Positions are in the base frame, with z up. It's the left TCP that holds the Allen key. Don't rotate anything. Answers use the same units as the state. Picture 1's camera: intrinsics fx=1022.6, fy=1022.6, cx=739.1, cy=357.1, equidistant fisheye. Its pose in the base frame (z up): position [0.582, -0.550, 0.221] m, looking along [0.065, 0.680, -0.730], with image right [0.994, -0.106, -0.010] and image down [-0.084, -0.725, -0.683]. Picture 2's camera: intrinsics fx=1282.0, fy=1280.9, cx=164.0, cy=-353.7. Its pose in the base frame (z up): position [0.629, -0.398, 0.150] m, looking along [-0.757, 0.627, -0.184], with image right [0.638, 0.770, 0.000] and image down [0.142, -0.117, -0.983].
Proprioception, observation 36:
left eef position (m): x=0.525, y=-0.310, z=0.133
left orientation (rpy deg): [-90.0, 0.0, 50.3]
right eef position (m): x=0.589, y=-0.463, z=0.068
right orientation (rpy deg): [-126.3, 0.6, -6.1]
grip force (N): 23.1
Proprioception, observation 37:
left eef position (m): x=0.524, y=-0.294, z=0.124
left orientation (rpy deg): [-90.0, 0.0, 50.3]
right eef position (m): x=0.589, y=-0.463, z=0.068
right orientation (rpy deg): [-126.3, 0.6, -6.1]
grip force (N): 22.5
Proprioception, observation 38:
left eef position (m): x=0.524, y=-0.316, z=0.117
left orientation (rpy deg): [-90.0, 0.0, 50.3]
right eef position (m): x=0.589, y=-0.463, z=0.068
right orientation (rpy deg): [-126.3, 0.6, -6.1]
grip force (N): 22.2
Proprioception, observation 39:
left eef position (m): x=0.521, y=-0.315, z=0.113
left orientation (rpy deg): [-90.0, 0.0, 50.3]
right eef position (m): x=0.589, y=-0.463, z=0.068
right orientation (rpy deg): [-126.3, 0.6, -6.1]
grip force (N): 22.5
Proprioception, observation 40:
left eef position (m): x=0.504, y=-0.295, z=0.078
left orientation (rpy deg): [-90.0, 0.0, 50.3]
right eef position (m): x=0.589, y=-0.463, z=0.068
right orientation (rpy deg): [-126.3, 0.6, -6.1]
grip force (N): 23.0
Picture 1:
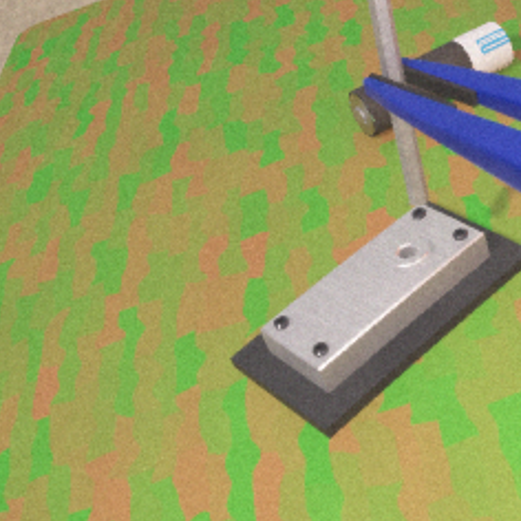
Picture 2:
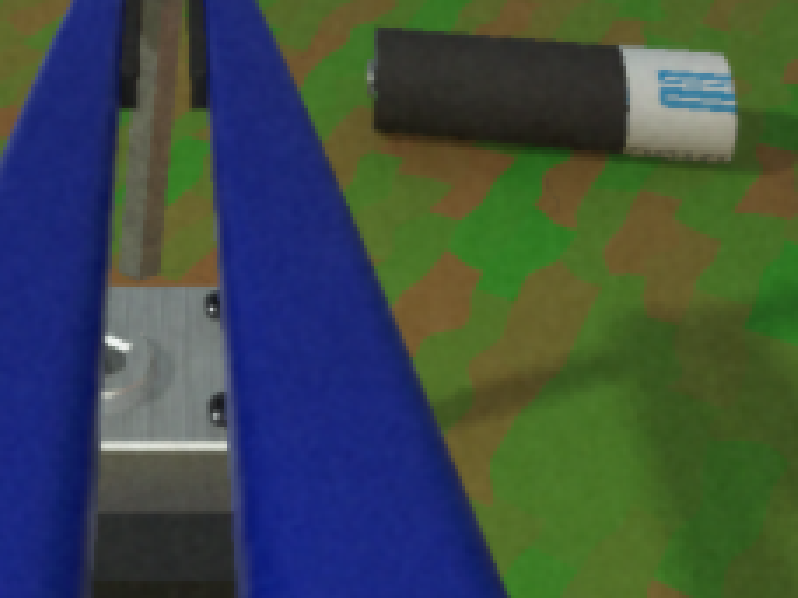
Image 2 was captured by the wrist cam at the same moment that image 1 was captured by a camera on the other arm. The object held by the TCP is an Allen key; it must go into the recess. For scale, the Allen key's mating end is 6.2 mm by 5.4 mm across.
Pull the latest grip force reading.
23.0 N
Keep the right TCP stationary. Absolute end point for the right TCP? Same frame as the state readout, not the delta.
x=0.589, y=-0.463, z=0.068
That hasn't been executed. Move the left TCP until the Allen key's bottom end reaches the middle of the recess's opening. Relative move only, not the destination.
x=-0.008, y=0.000, z=-0.019
